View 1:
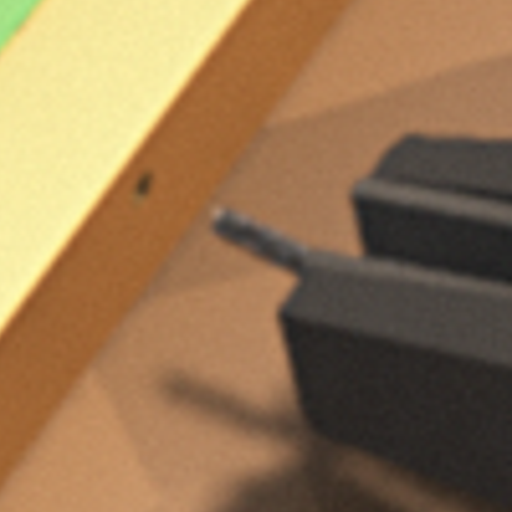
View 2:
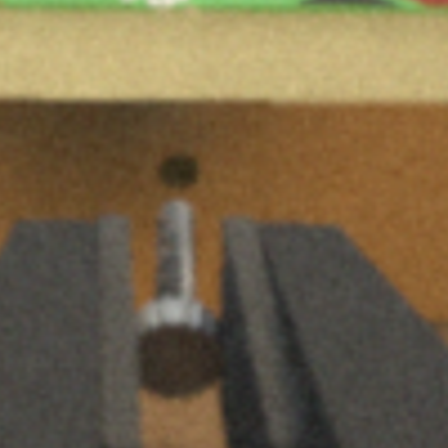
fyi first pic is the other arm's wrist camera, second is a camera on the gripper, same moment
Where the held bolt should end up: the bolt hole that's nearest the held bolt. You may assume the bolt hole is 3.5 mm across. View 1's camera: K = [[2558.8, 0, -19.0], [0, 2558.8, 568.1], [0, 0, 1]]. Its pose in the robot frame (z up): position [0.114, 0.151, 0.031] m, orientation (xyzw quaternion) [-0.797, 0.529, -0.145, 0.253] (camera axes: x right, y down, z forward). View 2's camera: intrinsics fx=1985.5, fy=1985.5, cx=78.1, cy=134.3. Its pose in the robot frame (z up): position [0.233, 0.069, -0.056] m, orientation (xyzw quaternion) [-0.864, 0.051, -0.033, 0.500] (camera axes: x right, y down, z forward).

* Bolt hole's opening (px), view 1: (142, 189)
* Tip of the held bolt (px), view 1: (218, 221)
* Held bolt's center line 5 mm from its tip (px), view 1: (268, 245)
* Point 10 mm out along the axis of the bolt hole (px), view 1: (242, 230)
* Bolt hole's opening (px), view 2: (179, 171)
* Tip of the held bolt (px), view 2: (175, 216)
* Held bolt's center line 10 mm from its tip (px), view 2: (175, 293)
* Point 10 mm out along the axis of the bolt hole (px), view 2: (183, 238)
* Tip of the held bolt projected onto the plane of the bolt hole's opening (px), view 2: (172, 164)
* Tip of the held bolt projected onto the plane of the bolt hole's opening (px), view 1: (139, 188)
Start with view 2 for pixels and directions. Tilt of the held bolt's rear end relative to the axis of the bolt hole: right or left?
Left
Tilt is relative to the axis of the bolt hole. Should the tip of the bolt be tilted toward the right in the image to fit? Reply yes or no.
no
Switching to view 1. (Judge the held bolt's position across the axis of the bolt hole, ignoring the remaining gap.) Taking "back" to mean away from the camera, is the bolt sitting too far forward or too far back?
too far forward
